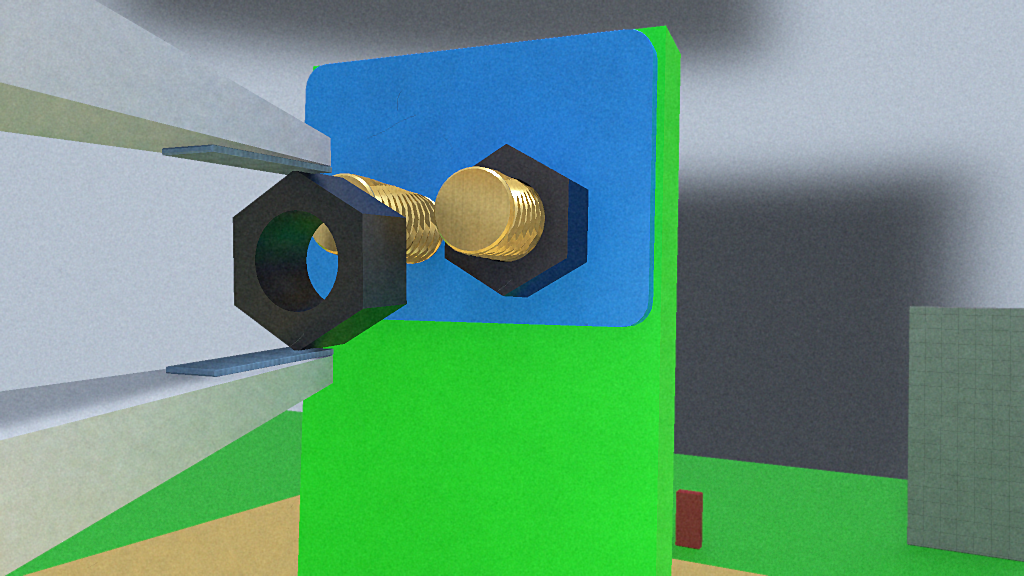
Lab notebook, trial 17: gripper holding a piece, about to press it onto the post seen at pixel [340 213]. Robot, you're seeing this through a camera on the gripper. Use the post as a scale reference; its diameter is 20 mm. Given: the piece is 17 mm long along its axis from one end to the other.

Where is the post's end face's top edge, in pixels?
(346, 175)

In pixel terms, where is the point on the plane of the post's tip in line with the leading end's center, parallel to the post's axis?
(362, 263)

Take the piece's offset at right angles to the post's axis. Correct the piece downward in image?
No

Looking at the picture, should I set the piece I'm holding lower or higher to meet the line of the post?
higher

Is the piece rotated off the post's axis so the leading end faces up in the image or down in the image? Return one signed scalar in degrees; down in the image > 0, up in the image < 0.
-3.8

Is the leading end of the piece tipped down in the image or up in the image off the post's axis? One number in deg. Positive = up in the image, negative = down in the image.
3.8

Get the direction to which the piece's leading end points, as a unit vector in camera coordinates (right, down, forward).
[0.38, -0.03, 0.92]

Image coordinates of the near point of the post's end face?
(372, 218)

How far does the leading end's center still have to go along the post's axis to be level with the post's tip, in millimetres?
7.2 mm

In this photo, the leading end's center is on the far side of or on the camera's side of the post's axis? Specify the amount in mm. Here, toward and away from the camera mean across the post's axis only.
Camera's side, 8.2 mm

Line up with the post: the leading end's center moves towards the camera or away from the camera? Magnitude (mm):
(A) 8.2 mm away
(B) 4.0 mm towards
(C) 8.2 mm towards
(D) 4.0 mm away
A

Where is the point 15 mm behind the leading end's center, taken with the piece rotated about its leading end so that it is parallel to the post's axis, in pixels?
(302, 256)

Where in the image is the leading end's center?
(344, 261)

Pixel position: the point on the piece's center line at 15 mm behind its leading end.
(301, 261)
